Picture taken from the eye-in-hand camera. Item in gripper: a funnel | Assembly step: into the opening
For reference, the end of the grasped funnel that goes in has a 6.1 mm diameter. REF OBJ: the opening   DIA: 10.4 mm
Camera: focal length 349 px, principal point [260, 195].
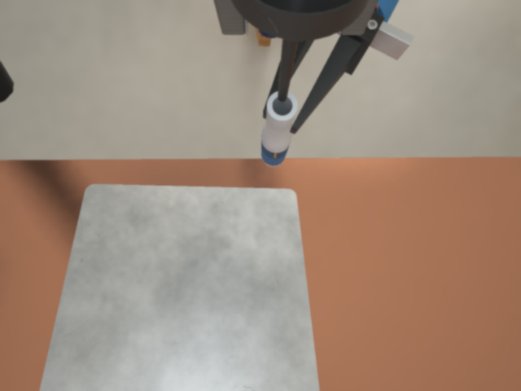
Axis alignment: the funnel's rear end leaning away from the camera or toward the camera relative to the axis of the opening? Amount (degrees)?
away, 7 deg
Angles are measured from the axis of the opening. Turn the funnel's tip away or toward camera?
away
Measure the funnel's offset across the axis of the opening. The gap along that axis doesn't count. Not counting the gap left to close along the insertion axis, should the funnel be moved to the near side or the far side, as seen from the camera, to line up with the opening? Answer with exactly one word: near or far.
near
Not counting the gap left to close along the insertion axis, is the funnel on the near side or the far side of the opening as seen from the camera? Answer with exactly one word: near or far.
far
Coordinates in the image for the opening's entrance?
[282, 105]
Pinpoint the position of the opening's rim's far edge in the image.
[284, 95]
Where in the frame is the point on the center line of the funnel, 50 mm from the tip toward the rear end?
[291, 31]
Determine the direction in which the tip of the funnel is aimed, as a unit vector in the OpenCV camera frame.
[-0.01, 0.20, 0.98]
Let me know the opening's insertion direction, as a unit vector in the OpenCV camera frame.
[0.00, 0.08, 1.00]
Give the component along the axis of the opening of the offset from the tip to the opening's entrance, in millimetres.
1.1 mm
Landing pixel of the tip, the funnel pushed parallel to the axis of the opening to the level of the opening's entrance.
[282, 98]
